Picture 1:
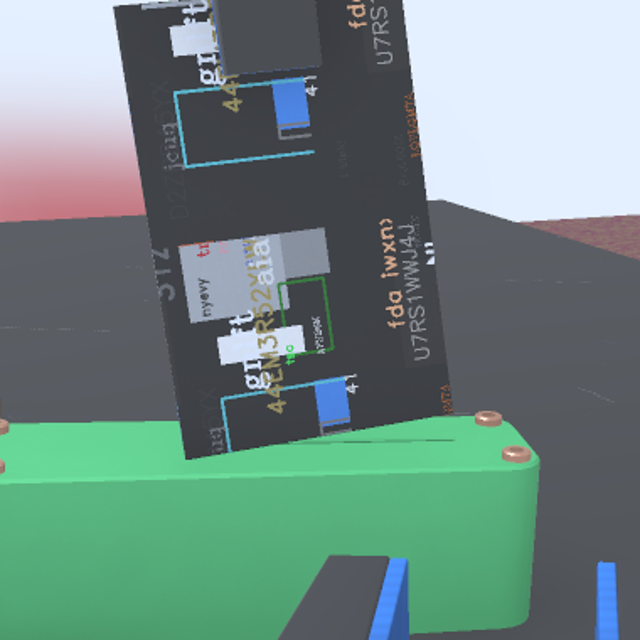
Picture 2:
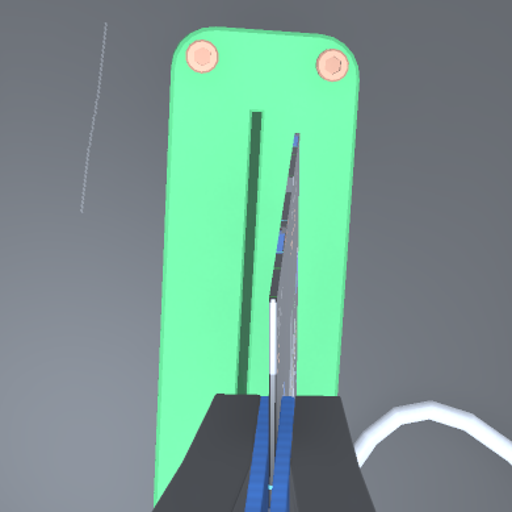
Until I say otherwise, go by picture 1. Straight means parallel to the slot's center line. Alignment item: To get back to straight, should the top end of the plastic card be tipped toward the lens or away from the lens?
The top end should be tipped 5.8° toward the lens.
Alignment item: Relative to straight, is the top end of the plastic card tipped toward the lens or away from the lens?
The top end is tipped 5.8° away from the lens.
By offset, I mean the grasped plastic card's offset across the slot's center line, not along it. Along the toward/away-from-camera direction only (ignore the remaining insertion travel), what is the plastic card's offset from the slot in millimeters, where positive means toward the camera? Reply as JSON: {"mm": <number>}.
{"mm": 9}
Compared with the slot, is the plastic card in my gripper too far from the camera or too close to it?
It's too close to the camera.
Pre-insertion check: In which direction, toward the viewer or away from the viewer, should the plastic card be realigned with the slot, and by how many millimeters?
Away from the viewer, 9 mm
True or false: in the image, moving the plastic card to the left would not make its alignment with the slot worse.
False
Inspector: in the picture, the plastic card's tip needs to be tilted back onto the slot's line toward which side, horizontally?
Left
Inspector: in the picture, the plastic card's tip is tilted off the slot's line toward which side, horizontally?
Right
